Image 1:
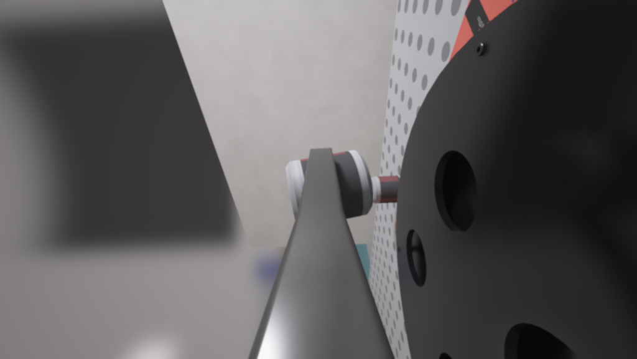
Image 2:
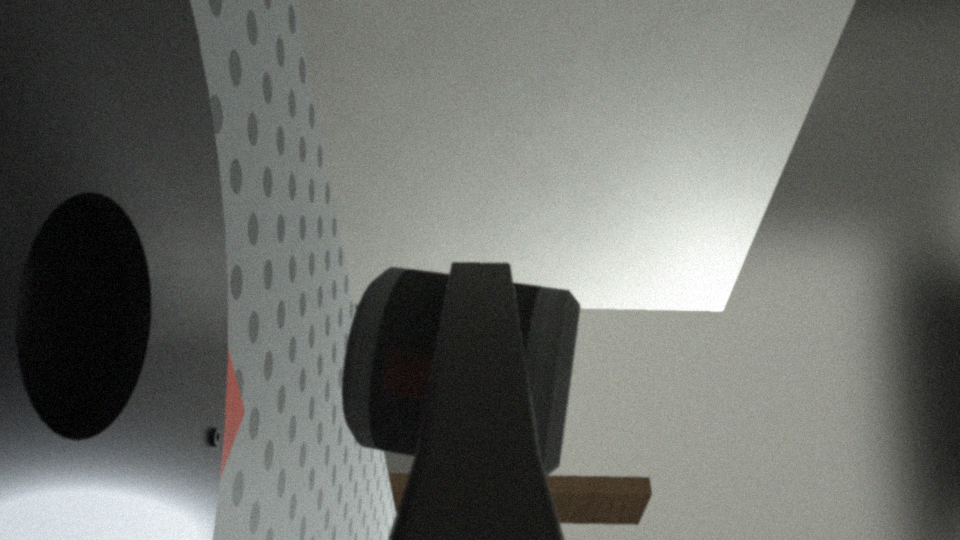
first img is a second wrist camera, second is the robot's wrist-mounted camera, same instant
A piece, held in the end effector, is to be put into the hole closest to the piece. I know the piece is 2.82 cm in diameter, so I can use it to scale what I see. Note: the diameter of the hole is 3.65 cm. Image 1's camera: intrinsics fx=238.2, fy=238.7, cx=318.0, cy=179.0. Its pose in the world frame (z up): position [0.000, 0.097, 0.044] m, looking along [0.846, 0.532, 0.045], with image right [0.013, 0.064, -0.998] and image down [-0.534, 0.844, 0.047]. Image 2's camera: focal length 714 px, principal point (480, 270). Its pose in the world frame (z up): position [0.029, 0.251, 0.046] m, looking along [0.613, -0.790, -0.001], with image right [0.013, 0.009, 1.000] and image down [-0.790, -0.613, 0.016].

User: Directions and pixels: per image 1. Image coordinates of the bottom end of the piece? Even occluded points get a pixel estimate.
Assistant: (363, 181)
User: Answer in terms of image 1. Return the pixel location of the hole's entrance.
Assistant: (452, 191)
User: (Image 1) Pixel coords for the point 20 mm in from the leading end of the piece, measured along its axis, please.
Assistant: (318, 190)
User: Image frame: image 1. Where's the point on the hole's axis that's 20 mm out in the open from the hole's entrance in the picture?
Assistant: (407, 193)
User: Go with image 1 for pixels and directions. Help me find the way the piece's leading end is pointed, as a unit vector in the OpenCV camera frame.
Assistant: [0.98, -0.18, 0.08]
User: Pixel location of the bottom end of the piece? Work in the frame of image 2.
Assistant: (369, 354)
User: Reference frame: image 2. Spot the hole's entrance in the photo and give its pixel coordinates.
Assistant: (95, 314)
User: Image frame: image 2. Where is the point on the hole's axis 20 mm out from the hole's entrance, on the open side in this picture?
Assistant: (229, 317)
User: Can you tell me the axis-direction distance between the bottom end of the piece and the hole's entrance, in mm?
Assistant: 40.1
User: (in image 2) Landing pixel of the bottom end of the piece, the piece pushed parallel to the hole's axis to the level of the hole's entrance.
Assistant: (114, 350)
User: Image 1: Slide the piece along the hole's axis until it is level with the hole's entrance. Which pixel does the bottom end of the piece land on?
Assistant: (458, 177)
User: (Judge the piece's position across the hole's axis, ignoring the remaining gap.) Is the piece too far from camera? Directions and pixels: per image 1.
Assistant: No
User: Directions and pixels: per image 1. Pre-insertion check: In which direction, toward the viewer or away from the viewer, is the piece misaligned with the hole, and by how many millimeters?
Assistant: Toward the viewer, 5.6 mm
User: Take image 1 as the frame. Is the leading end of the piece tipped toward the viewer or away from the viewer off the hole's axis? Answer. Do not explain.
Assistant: away
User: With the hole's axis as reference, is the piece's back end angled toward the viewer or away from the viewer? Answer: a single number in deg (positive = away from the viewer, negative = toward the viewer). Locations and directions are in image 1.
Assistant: -7
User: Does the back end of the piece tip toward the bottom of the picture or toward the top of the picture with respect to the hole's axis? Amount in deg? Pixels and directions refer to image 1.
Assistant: 8° down
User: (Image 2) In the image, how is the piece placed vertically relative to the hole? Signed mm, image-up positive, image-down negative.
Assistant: -5.3 mm
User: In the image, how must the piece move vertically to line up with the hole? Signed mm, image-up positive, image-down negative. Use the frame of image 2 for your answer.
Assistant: +5.3 mm
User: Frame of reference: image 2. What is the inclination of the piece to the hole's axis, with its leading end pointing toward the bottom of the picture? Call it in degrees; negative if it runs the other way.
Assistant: -7
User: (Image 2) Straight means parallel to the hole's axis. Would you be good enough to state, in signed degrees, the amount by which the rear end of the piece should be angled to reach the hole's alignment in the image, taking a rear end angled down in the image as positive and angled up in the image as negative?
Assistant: -7°
